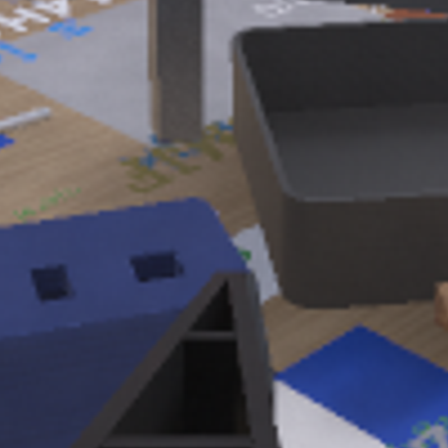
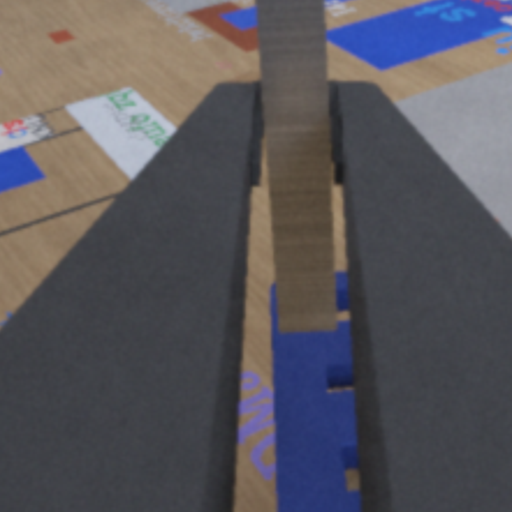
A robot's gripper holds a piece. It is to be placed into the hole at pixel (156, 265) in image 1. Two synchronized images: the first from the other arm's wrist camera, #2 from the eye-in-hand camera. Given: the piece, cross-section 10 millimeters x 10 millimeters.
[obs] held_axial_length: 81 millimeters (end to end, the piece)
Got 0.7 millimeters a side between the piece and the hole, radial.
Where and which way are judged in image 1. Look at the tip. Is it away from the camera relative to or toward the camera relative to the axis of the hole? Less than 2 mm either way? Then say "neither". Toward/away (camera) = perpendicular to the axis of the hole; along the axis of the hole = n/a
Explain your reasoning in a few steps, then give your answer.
Image 1: tip at x=175, y=133, hole at x=156, y=265
Image 2: tip at x=307, y=315, hole at x=373, y=463
Let g be the gap along the axis, d the offset away from image 1's camera, and s the offset to the right in image 1
s ≈ 5.3 mm
In image 1 it looks 29.1 mm out along the axis: 0.85 g + 0.52 d = 29.1
In image 2 it looks -9.7 mm across the axis (right is positive): 0.98 d - 0.17 s = -9.7
Solving: g = 39.7 mm, d = -9.0 mm
Final answer: toward
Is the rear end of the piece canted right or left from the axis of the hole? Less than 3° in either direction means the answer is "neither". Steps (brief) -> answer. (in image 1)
Tip at x=175, y=133
30 mm back along its center line: x=175, y=5
If it were straight, that would be at x=172, y=7
The difference has a component of 3.2 px right
At about 4.69 px/mm, that's 3.2 / 4.69 = 0.7 mm
Its rear end leans asin(0.7 / 30) = 1° that way, so its tip points left
Final answer: neither
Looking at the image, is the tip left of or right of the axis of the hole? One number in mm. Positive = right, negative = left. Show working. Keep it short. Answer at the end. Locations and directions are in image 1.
Tip at x=175, y=133, hole at x=156, y=265
Gap along the axis ≈ 39.7 mm
Pushed straight in, it lands at x=180, y=284
Its miss has a component of 22.5 px right
Scale that way ≈ 4.2 px/mm
Offset = 22.5 / 4.2 = 5.4 mm
Final answer: 5.4
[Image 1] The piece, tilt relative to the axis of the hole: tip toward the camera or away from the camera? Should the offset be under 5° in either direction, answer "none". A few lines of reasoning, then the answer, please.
If it were straight, the piece would be seen about 64° from end-on
It's seen about 66° from end-on
Its rear end leans 66 - 64 = 2° away from the camera, so its tip points toward the camera
Final answer: none
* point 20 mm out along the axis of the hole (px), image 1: x=154, y=192
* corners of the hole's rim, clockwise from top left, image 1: x=128, y=257, x=173, y=250, x=185, y=273, x=139, y=281
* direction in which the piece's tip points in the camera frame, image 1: [-0.01, 0.91, 0.40]
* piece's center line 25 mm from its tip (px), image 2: x=301, y=195
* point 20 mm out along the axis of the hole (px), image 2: x=368, y=384
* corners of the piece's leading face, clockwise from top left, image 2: x=282, y=300, x=332, y=297, x=334, y=330, x=282, y=333
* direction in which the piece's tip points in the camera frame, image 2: [0.03, 0.89, 0.46]
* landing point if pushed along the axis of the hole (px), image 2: x=323, y=480
